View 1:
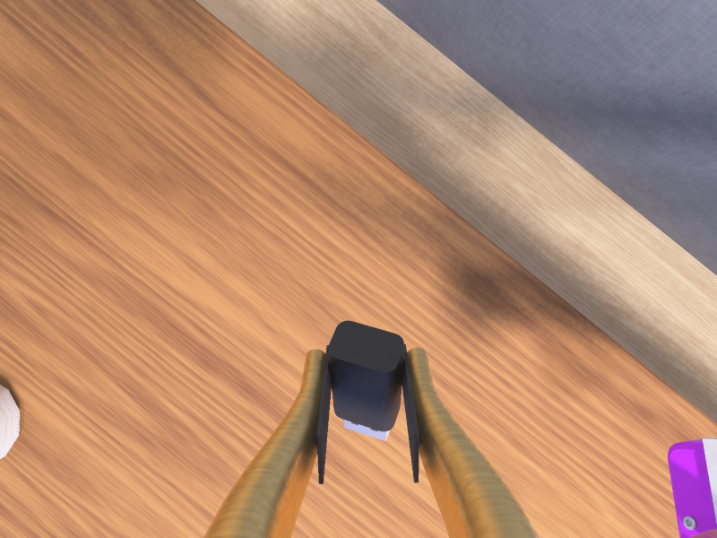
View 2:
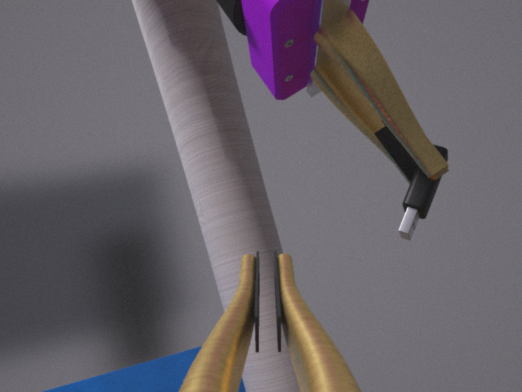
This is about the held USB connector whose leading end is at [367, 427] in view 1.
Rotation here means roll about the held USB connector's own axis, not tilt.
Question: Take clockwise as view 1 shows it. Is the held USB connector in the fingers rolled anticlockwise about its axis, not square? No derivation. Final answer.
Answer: no
